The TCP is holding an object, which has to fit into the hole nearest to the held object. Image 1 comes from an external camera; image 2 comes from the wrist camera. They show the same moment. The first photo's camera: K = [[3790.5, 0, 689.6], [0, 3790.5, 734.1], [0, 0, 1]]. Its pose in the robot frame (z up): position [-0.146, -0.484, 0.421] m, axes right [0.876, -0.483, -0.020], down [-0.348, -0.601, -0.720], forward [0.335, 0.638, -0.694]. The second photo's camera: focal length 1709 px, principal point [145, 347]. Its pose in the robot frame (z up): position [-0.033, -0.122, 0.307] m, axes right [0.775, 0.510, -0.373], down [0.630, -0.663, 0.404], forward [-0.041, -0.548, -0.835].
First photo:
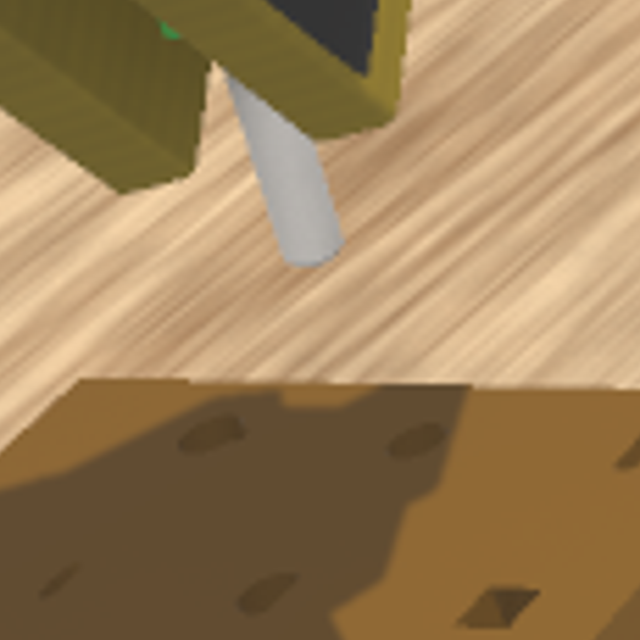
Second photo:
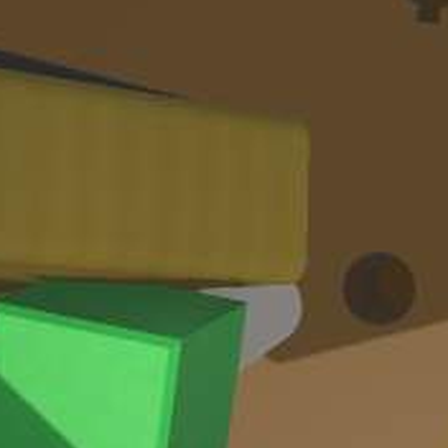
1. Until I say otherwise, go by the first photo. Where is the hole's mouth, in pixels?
[416, 441]

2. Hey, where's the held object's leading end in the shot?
[315, 255]

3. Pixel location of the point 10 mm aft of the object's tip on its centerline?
[288, 169]

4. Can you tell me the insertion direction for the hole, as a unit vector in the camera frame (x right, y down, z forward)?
[0.31, 0.79, 0.53]

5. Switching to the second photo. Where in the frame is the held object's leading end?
[264, 303]

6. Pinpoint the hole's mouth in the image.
[378, 288]

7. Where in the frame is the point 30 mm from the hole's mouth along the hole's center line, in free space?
[296, 306]

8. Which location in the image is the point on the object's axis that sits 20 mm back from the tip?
[186, 350]

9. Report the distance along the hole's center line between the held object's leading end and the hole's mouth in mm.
25.3 mm

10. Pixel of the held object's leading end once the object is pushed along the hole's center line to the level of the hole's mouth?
[338, 289]

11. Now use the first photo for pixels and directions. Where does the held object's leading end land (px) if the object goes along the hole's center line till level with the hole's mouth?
[403, 461]

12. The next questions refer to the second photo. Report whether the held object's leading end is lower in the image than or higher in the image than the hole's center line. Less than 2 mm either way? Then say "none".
none

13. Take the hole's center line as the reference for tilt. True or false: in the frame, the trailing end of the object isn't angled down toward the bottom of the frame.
False

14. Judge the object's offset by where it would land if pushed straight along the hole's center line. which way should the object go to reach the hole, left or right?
right

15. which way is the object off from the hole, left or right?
left
